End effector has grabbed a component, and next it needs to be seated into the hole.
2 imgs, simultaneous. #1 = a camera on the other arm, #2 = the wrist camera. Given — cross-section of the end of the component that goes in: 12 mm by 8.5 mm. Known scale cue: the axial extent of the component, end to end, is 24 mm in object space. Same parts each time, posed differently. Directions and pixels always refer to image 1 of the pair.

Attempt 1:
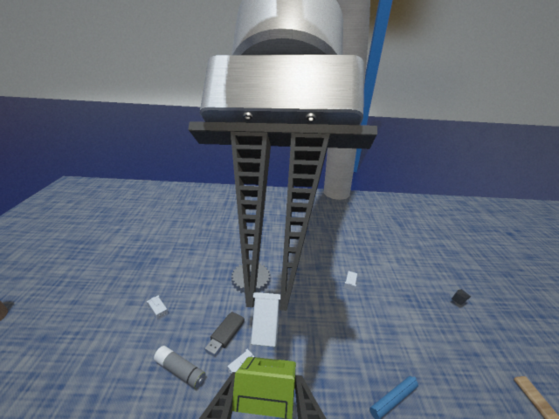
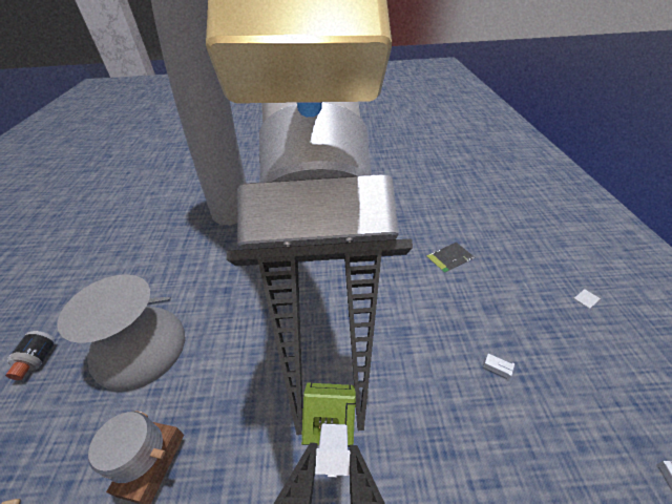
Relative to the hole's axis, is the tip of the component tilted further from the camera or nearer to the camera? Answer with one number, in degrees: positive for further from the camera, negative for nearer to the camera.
0
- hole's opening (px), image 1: x=271, y=364
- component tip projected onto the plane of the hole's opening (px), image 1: x=262, y=363
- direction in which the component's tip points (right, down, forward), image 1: [-0.08, 0.97, -0.24]

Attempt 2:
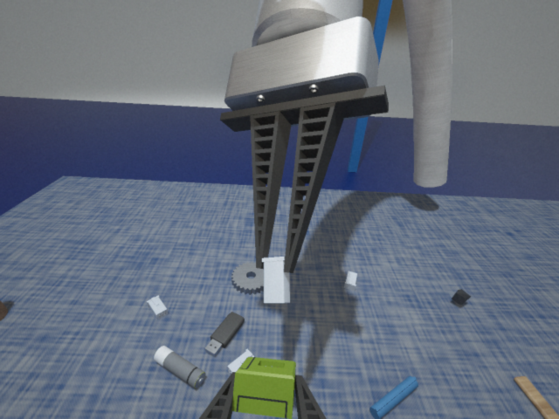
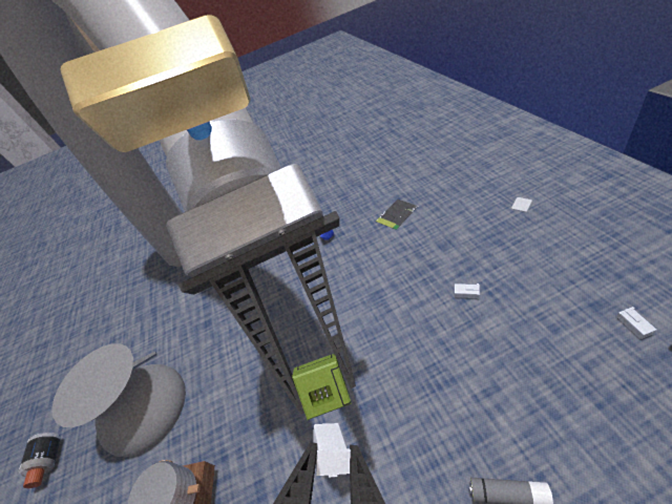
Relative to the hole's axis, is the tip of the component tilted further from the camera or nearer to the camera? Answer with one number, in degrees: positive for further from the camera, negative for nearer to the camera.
-3
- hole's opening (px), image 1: x=271, y=364
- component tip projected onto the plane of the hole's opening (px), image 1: x=272, y=360
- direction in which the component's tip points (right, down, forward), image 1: [0.02, 0.95, -0.30]

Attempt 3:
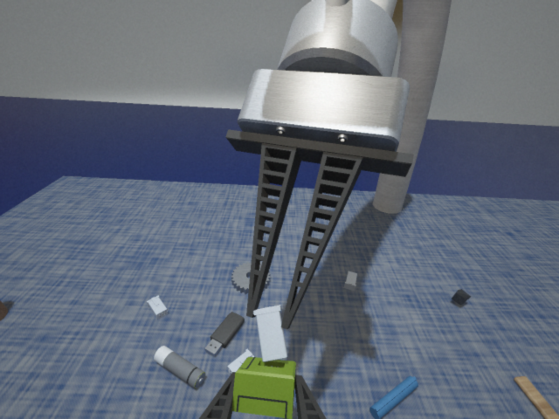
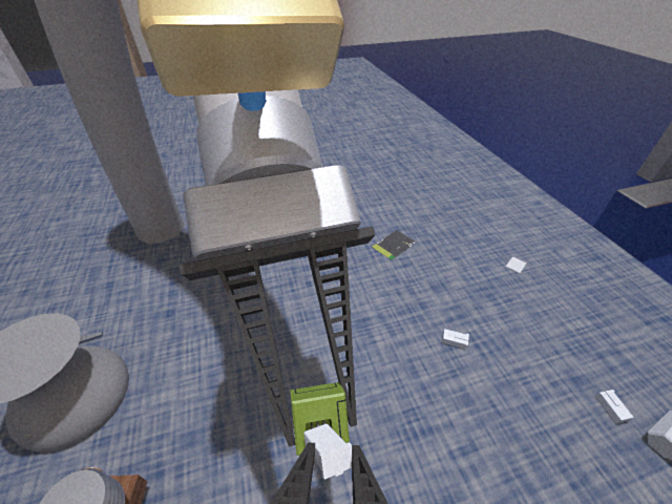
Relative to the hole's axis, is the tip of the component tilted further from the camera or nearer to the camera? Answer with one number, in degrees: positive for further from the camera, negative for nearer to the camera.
-1
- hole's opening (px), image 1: x=271, y=364
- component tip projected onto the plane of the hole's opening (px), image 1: x=274, y=363
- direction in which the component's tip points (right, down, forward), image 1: [0.17, 0.95, -0.26]
